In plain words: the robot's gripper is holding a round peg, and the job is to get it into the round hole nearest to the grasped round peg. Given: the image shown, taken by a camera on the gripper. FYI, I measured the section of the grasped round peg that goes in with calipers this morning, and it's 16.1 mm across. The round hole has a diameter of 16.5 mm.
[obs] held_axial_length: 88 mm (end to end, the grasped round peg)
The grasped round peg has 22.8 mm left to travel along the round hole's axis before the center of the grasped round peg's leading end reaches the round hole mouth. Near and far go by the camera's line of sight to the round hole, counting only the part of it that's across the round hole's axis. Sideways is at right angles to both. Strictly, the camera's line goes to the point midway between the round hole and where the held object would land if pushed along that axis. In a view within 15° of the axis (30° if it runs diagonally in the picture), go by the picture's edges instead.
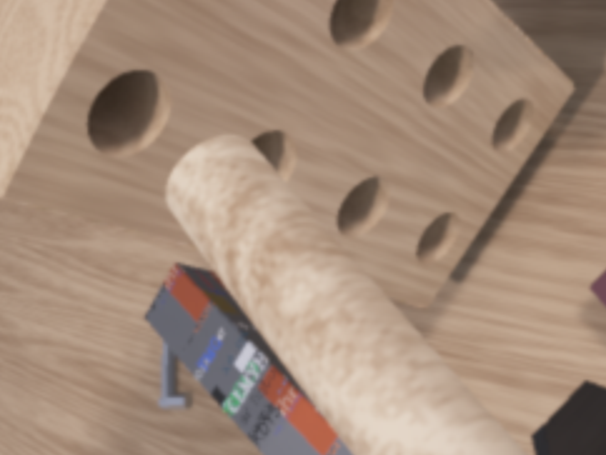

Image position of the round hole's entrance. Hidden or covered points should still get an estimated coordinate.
[129, 114]
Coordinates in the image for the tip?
[207, 171]
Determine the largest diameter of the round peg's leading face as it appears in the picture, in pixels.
78
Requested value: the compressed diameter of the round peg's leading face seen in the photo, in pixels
52
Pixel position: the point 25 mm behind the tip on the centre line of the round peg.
[289, 274]
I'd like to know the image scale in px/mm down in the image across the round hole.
5.9
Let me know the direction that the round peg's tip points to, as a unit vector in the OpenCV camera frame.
[-0.62, -0.68, 0.40]
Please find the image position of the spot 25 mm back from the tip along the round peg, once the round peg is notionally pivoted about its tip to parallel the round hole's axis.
[303, 255]
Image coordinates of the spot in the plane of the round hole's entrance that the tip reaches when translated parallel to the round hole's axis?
[139, 111]
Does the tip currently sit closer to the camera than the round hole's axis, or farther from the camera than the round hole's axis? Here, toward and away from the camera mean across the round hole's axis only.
Farther
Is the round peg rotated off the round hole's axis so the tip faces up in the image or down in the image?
Up
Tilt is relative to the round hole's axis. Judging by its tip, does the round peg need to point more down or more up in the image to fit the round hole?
down
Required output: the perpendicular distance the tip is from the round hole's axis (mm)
2
